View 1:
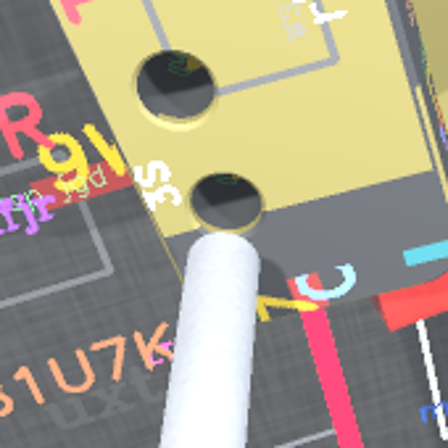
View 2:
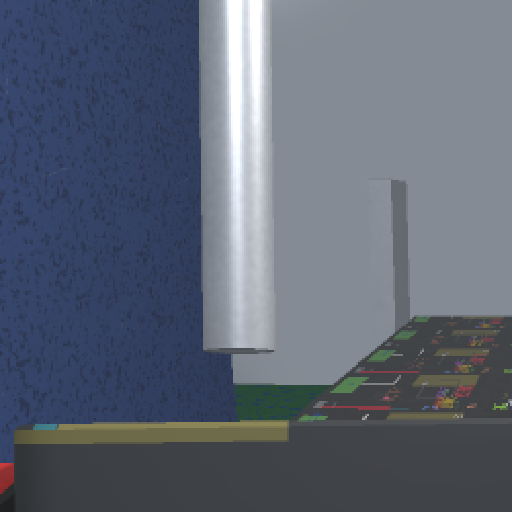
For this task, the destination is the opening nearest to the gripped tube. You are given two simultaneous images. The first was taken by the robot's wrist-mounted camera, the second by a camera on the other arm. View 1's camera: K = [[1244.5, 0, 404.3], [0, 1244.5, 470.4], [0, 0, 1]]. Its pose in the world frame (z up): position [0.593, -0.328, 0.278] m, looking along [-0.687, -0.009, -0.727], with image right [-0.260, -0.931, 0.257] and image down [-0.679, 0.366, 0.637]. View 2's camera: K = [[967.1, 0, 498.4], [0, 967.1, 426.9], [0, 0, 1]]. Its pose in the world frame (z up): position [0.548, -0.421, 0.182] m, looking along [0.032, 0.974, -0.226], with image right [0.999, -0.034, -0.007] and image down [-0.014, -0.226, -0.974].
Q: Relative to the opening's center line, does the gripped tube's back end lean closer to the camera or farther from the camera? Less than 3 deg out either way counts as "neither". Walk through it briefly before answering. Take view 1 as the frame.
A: If it were straight, the gripped tube would be seen about 36° from end-on
It's seen about 36° from end-on
Its back end leans 36 - 36 = 0°
=> neither
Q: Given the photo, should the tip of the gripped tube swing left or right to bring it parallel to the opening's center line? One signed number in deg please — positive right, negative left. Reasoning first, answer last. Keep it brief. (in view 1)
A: Tip at [223, 262]
20 mm back along its center line: [209, 390]
If it were straight, that would be at [209, 390]
The difference has a component of 0.0 px right
At about 11.12 px/mm, that's 0.0 / 11.12 = 0.0 mm
Its back end leans asin(0.0 / 20) = 0° that way
=> 0
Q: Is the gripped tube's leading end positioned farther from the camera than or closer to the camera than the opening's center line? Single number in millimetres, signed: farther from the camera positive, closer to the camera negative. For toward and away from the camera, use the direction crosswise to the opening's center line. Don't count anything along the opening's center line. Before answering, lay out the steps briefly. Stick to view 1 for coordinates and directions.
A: View 1: tip at [223, 262], opening at [225, 207]
View 2: tip at [239, 351], opening at [255, 424]
Let g be the gap along the axis, d the offset away from view 1's camera, and s the offset to the right in view 1
s ≈ 0.4 mm
In view 1 it looks 5.5 mm out along the axis: 0.55 g + 0.84 d = 5.5
In view 2 it looks 7.6 mm out along the axis: 1.0 g - 0.01 d + 0.01 s = 7.6
Solving: g = 7.6 mm, d = 1.6 mm
=> 1.6
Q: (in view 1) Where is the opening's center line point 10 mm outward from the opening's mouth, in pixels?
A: [219, 263]
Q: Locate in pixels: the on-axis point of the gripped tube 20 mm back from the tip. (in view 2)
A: [237, 159]
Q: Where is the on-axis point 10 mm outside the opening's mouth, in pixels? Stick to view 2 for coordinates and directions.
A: [254, 327]
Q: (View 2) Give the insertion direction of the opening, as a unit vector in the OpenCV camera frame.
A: [0.01, 1.00, 0.00]
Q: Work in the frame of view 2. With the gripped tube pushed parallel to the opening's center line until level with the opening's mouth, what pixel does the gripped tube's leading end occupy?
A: [240, 424]
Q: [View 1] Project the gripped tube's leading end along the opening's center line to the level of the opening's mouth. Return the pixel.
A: [228, 220]
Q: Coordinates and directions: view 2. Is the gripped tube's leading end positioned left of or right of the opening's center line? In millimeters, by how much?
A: 1.5 mm left
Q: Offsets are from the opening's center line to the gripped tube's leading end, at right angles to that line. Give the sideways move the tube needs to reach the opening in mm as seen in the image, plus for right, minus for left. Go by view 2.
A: +1.5 mm
